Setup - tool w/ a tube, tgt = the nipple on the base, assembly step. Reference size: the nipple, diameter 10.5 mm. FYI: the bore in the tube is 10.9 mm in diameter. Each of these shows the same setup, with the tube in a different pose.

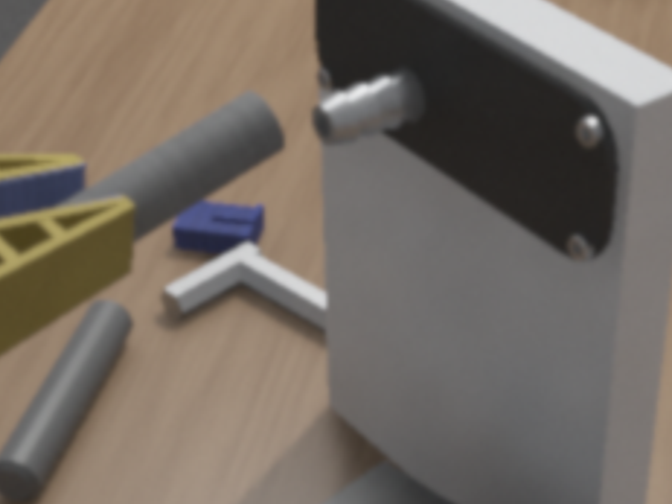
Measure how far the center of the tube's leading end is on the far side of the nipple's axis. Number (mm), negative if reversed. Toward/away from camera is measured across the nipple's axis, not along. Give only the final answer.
3

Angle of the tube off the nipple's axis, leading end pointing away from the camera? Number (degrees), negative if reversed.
-7

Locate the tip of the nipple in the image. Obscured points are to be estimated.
[323, 125]

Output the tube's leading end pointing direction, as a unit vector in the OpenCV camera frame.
[0.78, -0.54, 0.30]

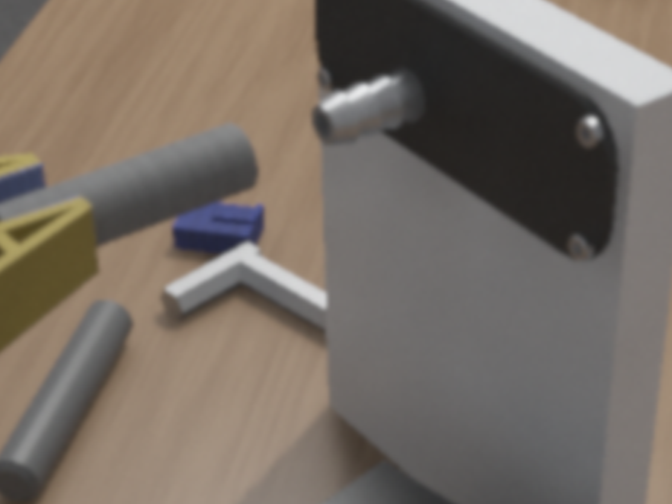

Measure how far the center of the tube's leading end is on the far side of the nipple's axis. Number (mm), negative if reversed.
0

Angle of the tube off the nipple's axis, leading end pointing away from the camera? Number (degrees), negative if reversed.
0

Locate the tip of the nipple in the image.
[323, 125]

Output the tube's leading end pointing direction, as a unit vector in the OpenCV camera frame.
[0.81, -0.37, 0.45]

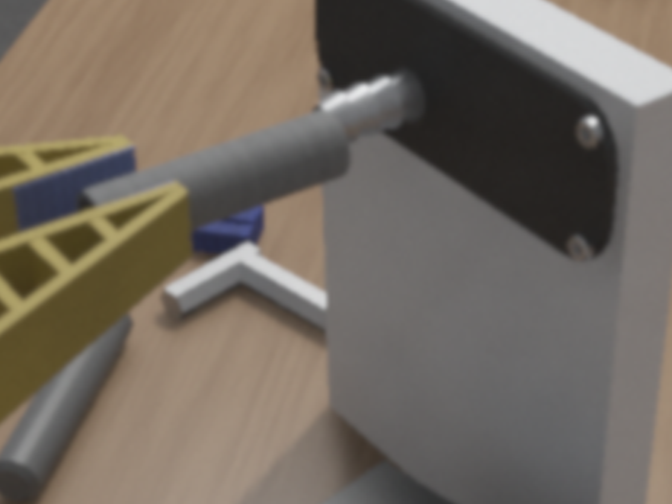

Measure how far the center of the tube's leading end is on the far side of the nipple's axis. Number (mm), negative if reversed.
-11

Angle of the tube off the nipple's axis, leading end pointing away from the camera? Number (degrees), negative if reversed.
-2

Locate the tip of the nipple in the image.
[323, 125]

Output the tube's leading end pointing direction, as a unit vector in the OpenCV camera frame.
[0.83, -0.35, 0.43]

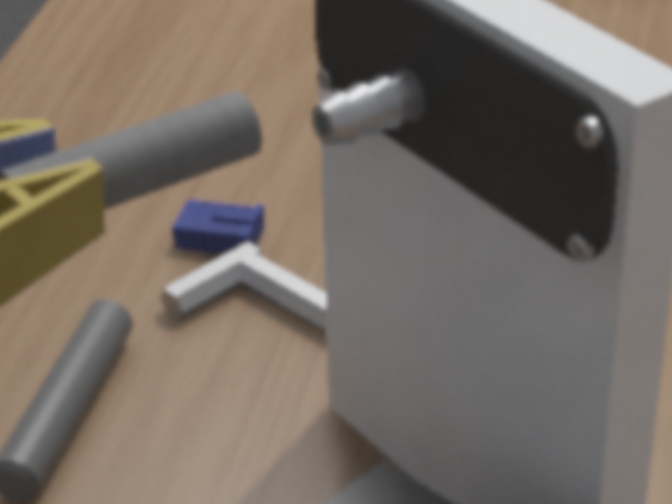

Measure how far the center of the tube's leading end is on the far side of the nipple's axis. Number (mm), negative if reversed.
11

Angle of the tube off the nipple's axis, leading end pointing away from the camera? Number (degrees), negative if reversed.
-3

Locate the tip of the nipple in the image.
[323, 125]

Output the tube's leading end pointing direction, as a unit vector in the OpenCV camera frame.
[0.83, -0.37, 0.42]

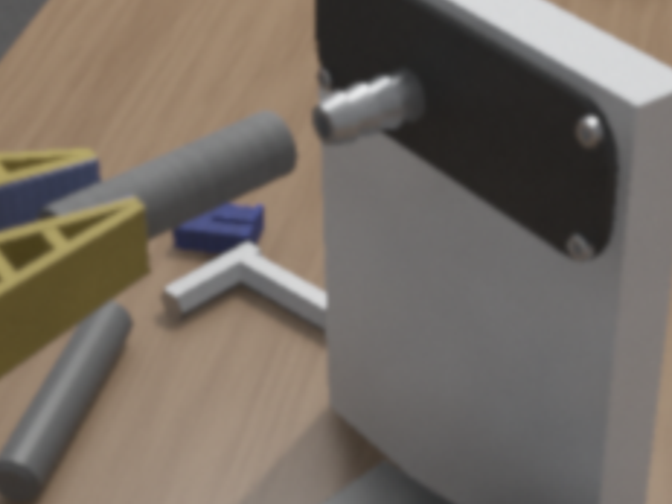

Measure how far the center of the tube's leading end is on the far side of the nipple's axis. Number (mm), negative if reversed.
0

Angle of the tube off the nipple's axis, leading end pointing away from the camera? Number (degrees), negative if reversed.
5

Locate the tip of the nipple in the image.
[323, 125]

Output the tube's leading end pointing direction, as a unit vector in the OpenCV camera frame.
[0.74, -0.43, 0.51]

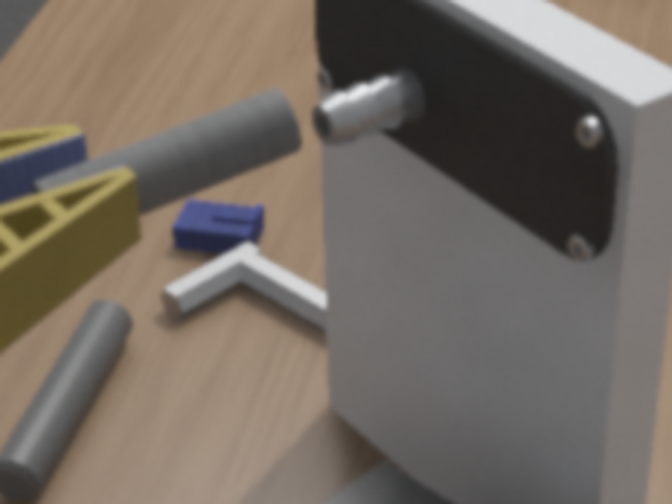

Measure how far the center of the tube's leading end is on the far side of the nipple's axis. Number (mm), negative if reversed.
3

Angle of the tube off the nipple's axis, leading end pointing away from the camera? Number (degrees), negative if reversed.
-11

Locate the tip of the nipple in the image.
[323, 125]

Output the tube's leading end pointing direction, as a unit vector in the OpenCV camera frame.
[0.88, -0.40, 0.27]

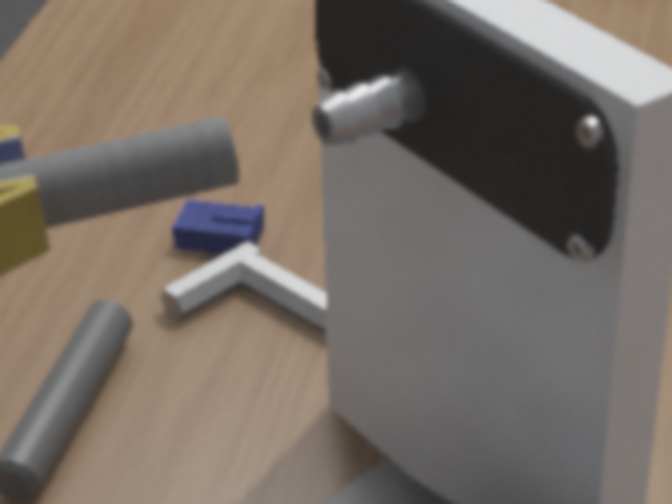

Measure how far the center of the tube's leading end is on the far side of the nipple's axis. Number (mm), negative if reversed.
-2

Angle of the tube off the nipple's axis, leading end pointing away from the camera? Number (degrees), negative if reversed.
-18

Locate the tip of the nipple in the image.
[323, 125]

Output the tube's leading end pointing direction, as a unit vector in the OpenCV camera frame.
[0.95, -0.25, 0.19]

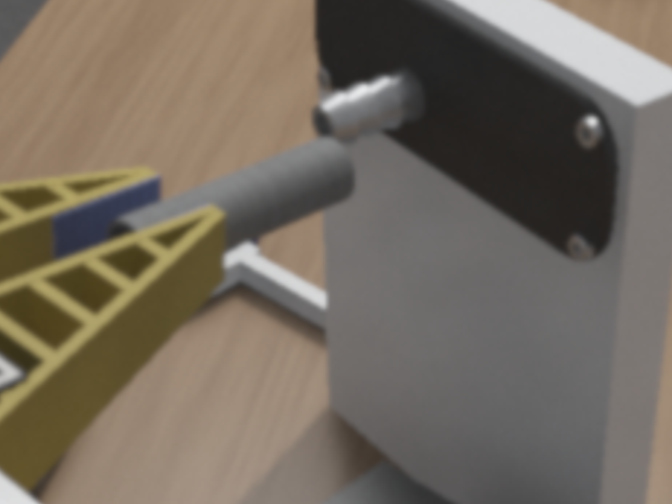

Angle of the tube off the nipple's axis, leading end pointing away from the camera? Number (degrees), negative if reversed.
9

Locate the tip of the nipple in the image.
[323, 125]

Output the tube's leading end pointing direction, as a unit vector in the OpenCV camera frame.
[0.72, -0.38, 0.59]
